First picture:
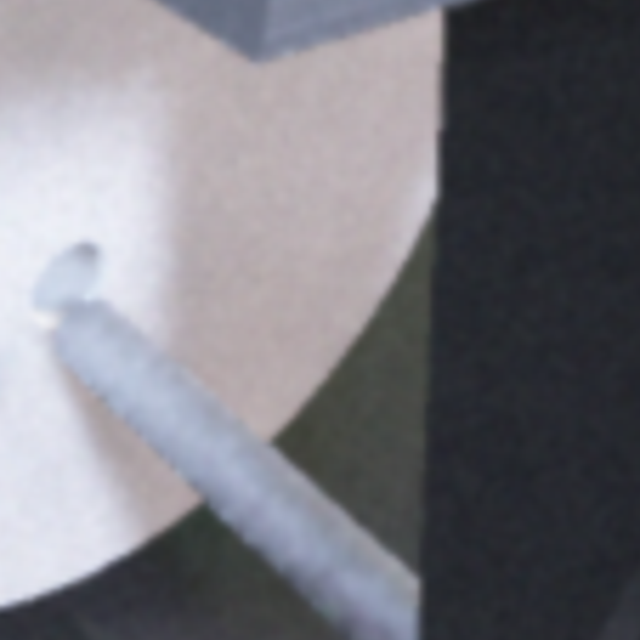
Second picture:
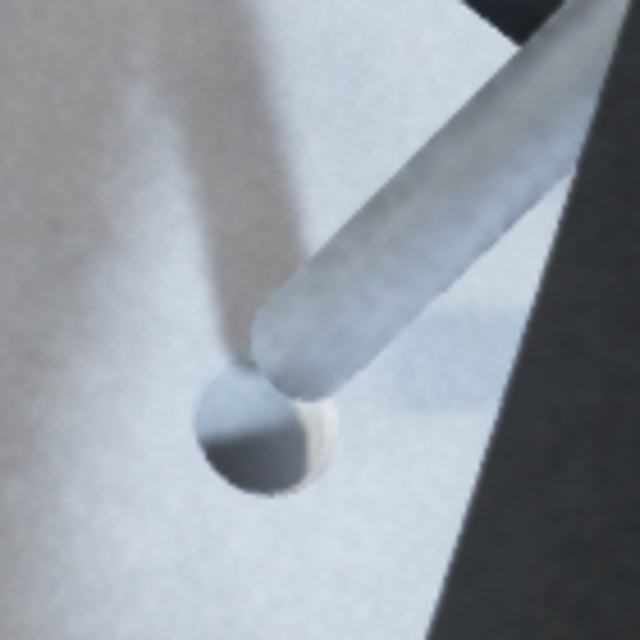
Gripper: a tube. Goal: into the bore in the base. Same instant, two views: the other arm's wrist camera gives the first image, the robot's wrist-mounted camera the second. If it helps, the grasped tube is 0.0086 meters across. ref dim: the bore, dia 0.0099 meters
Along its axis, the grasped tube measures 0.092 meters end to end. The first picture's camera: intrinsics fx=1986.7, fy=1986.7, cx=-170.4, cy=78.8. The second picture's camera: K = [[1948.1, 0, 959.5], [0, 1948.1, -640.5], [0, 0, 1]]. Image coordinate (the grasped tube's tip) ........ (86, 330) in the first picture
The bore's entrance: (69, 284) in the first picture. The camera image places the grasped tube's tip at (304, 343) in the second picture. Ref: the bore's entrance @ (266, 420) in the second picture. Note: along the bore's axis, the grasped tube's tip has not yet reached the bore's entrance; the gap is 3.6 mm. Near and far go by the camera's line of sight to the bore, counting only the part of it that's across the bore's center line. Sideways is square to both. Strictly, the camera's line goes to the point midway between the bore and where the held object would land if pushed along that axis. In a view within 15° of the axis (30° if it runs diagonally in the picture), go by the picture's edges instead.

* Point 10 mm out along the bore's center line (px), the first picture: (127, 332)
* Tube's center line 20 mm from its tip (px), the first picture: (193, 431)
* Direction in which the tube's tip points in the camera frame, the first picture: [-0.46, -0.43, 0.78]
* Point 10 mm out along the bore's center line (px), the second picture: (330, 338)
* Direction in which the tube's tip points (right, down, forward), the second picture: [-0.65, 0.69, 0.33]
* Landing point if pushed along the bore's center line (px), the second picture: (281, 372)
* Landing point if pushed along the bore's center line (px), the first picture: (65, 313)

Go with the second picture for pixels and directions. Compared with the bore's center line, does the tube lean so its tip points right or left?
Left

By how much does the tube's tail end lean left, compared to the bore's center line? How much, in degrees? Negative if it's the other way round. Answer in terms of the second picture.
-6

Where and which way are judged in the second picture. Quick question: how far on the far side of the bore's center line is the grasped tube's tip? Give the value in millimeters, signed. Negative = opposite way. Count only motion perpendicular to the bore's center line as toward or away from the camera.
3.7

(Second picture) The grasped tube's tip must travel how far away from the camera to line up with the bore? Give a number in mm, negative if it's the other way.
-3.7

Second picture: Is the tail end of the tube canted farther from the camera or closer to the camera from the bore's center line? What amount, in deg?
1° closer

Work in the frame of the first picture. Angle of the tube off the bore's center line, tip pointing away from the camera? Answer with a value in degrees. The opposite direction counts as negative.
5

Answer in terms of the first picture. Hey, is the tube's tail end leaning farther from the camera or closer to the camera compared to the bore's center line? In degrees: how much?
5° closer
